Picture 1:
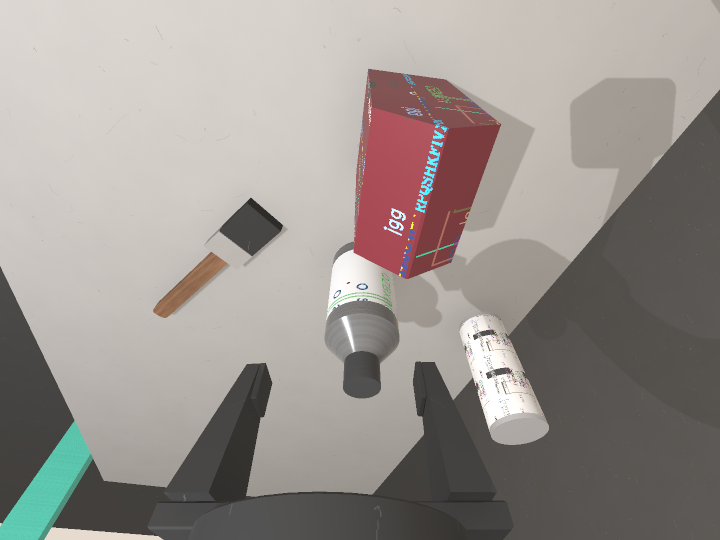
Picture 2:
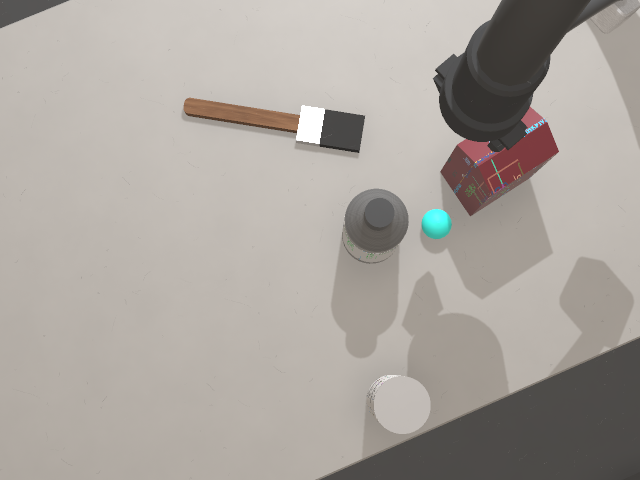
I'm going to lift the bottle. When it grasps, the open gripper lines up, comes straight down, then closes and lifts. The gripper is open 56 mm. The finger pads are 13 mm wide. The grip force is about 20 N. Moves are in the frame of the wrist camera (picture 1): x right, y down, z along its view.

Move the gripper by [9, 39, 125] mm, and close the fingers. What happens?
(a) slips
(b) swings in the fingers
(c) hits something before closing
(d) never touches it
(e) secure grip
e

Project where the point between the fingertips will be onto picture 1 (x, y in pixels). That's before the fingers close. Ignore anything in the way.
[362, 372]

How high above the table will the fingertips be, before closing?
136 mm
